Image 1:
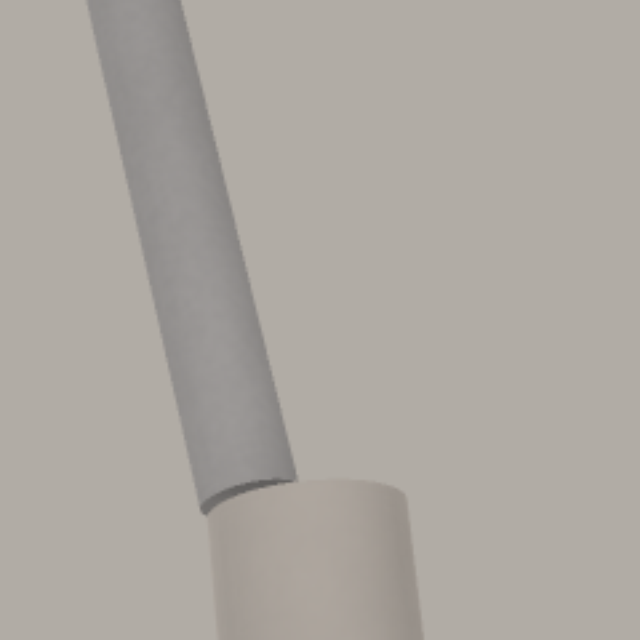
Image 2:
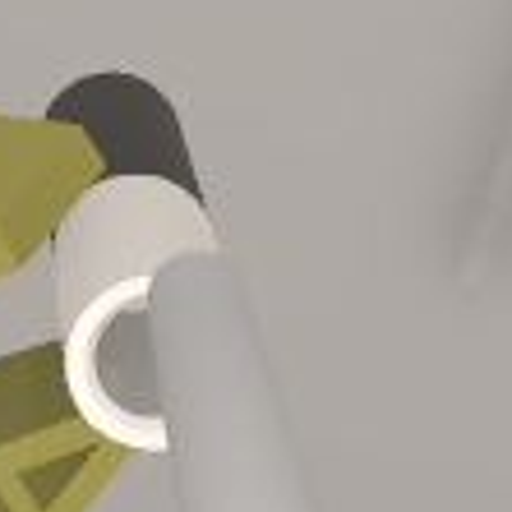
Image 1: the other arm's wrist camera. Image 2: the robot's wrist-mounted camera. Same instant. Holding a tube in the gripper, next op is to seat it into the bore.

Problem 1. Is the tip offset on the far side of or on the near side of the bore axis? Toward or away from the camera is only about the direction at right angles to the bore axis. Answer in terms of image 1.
Far side
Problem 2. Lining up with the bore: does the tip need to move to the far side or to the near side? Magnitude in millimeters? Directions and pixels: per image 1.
4 mm to the near side
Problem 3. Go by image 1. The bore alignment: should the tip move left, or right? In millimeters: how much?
3 mm right
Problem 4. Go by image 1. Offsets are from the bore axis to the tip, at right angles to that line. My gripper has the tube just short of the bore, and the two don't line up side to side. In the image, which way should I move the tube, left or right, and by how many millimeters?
Right, 3 mm
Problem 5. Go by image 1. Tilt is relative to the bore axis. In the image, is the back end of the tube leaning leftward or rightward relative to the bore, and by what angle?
Leftward, 7°
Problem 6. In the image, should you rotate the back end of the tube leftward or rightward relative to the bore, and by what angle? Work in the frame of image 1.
Rightward, 7°
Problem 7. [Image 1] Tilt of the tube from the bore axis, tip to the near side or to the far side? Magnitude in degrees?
1 deg to the near side
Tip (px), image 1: (250,499)
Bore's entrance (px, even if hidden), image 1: (307,511)
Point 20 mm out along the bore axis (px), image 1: (276,208)
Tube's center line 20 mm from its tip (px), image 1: (184,218)
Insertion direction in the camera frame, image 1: [0.10, 0.95, -0.30]
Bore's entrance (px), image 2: (157,362)
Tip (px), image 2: (196,299)
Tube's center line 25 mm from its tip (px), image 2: (215,378)
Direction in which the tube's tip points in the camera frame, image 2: [-0.05, -0.11, 0.99]
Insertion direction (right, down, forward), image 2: [-0.09, -0.23, 0.97]
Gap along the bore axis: 2 mm
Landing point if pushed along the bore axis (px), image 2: (193,288)
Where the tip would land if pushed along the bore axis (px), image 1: (253,536)
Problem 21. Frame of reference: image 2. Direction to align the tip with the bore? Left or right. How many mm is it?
3 mm left
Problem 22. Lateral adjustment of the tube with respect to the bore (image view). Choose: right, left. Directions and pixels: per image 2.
Left
